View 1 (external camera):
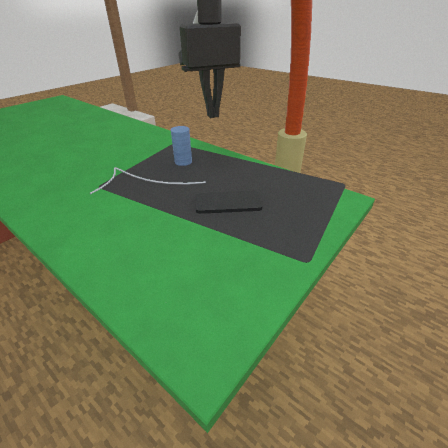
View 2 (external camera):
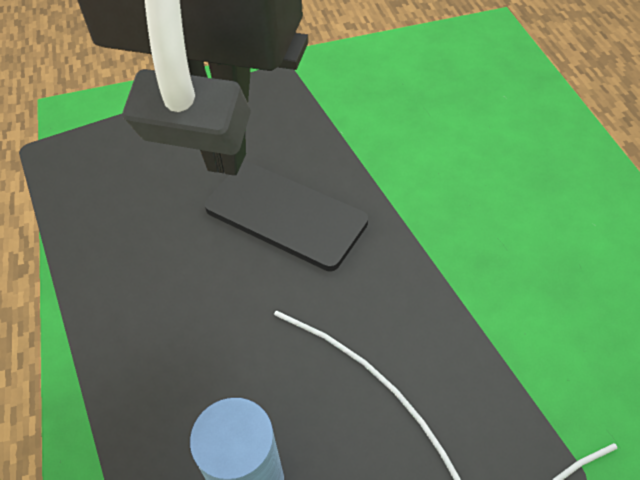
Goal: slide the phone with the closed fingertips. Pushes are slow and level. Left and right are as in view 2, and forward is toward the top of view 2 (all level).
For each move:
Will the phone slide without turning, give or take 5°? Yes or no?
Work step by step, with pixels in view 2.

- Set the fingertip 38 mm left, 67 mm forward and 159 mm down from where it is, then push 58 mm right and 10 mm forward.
Center of mass: (285, 213)
Path: (216, 232) to (281, 222)
Looking along the push, its line passes 10 mm right of the center of mass.
The fingertip meets that side 49° from head-on, so it slides along it, and the force ends up near the center of mass.
Answer: Yes
